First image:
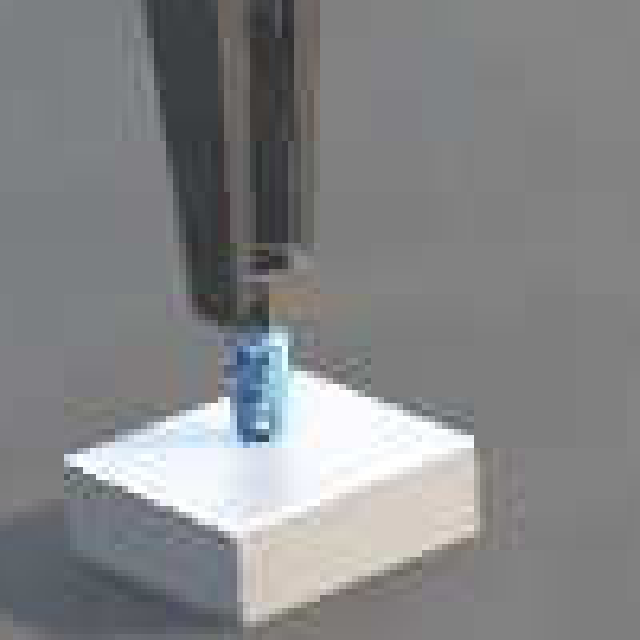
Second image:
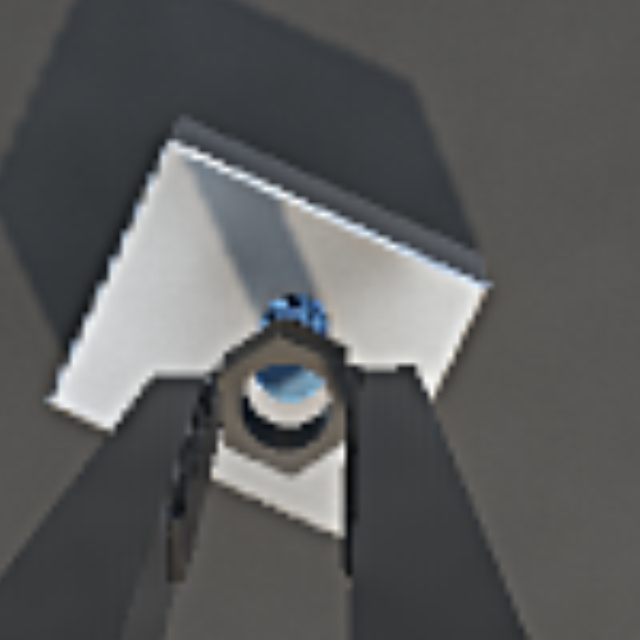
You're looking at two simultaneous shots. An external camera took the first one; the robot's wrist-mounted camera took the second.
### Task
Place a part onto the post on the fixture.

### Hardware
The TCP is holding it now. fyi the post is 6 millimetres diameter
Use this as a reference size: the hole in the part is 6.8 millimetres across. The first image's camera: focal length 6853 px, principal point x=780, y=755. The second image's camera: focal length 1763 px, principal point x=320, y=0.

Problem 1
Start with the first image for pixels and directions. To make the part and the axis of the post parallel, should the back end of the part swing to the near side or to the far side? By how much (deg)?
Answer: 0°
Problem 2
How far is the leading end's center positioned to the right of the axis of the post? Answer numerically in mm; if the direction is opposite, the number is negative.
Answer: 0.3
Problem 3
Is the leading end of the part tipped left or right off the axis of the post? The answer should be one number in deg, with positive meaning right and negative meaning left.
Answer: 0
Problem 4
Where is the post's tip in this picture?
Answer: x=256, y=334
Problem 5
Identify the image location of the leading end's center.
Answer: x=258, y=311
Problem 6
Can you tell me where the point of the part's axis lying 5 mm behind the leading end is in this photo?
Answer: x=255, y=263
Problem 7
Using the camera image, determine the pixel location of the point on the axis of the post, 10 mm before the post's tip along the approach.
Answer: x=250, y=236
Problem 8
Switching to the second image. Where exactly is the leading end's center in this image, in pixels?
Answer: x=288, y=383
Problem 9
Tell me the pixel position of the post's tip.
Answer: x=289, y=368
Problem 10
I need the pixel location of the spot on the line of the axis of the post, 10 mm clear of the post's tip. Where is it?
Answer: x=282, y=415
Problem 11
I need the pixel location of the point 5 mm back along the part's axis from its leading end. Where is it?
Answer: x=285, y=406
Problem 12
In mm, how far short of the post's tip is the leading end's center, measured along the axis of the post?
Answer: 2.3 mm
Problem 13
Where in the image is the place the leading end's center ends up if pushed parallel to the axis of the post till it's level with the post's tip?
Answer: x=290, y=372
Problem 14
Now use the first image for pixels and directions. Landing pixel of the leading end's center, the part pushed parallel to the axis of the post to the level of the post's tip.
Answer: x=260, y=334
